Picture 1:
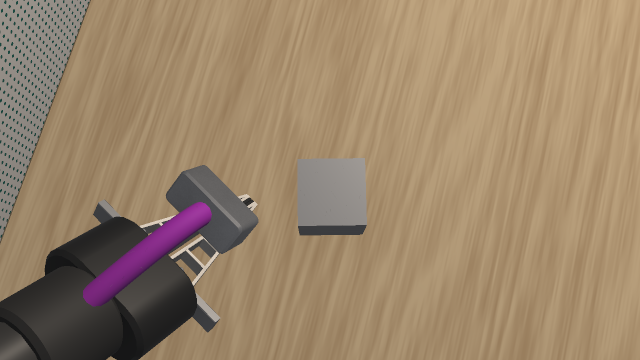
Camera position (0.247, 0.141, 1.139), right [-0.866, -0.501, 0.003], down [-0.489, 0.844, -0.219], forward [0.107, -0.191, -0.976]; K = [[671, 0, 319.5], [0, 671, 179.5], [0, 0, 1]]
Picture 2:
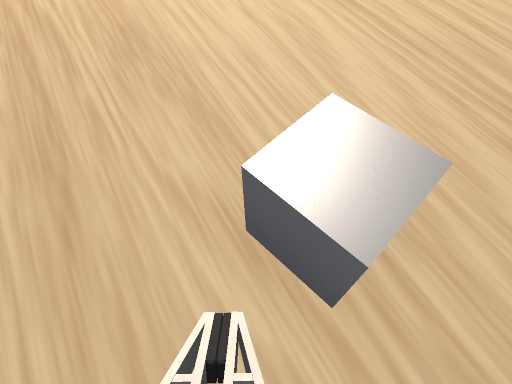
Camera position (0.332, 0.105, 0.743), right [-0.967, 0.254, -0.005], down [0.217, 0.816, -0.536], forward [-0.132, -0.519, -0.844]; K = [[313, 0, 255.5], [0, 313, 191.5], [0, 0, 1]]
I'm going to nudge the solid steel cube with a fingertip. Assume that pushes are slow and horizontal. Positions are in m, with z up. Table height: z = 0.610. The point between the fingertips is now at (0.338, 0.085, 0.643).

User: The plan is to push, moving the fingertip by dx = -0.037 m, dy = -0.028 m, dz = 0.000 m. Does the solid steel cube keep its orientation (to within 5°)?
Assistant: Yes
